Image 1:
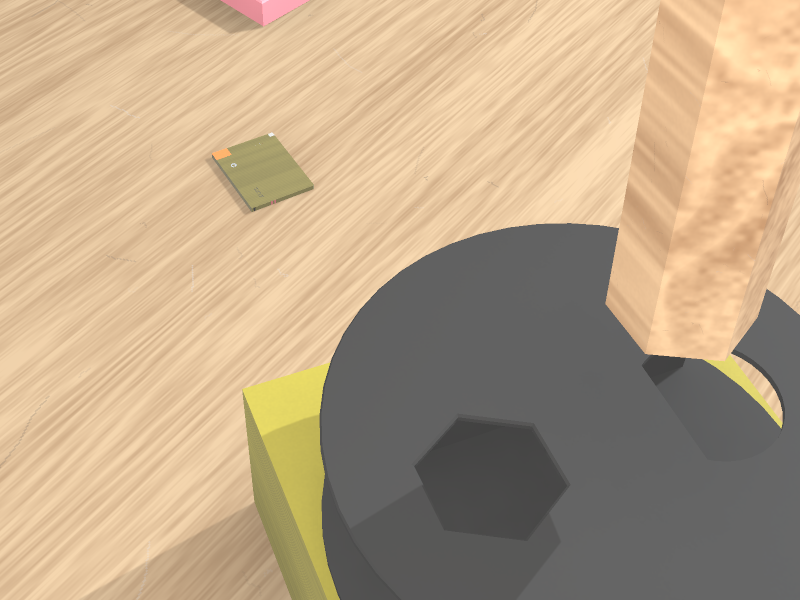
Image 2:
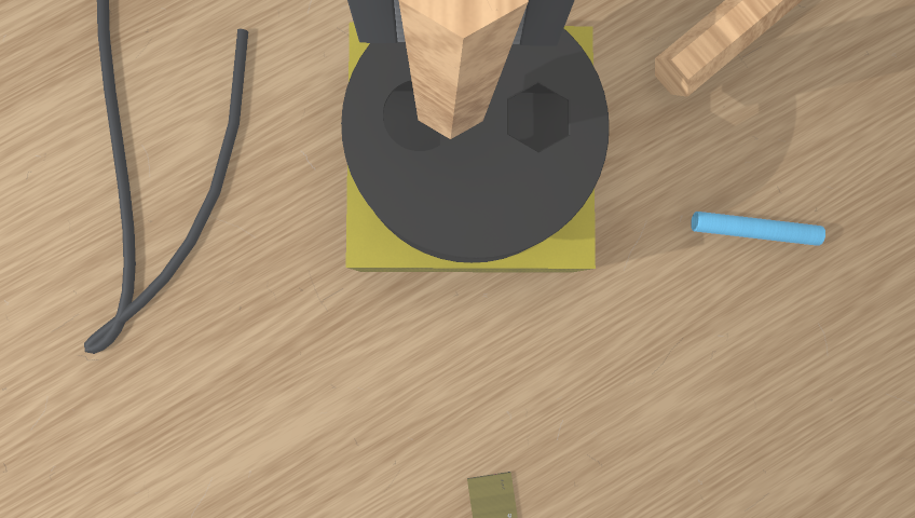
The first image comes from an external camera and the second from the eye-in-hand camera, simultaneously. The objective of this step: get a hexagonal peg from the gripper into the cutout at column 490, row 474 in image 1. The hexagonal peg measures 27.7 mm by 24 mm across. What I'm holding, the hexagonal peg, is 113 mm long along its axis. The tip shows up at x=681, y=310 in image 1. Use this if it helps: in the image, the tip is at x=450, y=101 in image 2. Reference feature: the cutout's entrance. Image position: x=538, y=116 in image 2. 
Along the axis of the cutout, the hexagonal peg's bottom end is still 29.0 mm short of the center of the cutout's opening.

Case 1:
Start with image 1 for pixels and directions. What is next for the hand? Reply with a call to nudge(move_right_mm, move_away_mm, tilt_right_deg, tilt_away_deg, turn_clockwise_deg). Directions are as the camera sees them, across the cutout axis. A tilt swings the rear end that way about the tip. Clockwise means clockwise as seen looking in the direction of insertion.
nudge(-26.1, -27.2, 3, -4, 0)
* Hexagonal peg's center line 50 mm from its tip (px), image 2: x=454, y=62
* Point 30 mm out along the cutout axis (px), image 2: x=552, y=93
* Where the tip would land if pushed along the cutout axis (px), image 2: x=449, y=123
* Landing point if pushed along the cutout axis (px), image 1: x=648, y=403

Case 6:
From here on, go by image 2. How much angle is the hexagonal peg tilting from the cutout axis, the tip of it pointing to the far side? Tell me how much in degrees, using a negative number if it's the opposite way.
5

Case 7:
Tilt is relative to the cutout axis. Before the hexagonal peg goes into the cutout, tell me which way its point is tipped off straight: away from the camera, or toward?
Away
